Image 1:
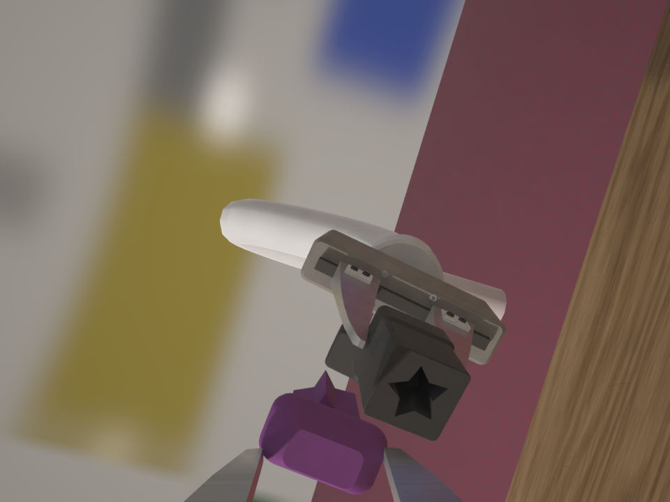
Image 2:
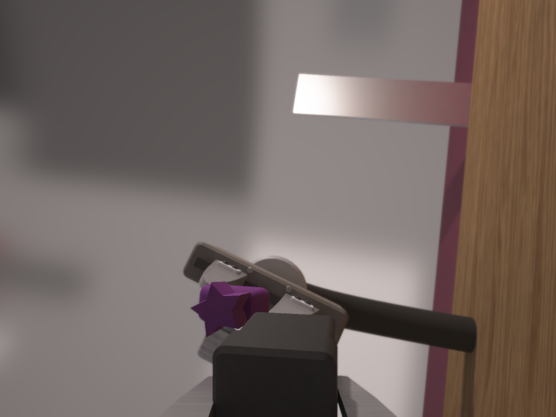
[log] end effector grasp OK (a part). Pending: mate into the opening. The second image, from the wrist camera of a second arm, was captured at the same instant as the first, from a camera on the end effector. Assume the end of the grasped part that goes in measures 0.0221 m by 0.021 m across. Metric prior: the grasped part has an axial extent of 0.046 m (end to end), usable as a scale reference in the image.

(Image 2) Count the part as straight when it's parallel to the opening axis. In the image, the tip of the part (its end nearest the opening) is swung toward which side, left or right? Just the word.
right

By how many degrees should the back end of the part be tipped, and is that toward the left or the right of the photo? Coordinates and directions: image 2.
5.1°, toward the right.
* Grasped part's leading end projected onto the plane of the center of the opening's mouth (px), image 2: (213, 313)
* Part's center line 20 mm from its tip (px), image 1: (323, 422)
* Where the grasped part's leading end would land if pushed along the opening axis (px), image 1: (323, 394)

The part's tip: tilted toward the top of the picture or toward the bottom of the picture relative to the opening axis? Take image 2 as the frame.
Up

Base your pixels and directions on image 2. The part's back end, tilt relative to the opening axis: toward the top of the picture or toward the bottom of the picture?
Down
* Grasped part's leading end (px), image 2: (216, 310)
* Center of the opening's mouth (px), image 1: (416, 394)
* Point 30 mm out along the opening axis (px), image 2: (302, 329)
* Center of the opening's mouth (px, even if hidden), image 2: (293, 353)

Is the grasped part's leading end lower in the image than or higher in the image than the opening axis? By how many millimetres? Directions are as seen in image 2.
13.9 mm higher

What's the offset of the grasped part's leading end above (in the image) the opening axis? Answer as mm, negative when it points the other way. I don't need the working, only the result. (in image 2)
13.9
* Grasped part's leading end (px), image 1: (323, 400)

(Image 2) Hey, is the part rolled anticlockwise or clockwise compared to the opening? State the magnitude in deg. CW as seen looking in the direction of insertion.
2.5° anticlockwise
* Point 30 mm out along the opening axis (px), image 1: (436, 445)
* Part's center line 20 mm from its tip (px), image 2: (227, 306)

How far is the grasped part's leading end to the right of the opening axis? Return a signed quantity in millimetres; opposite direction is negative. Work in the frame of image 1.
-33.9

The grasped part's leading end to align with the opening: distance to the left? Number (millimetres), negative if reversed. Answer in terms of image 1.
-33.9

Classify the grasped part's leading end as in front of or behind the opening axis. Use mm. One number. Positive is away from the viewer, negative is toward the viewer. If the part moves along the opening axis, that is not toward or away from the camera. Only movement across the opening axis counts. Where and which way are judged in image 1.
-7.4

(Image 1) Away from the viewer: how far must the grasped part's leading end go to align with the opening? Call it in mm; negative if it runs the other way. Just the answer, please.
7.4

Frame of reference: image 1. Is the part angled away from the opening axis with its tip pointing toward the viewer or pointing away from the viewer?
Away

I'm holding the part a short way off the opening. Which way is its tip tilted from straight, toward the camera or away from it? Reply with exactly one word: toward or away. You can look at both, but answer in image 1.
away
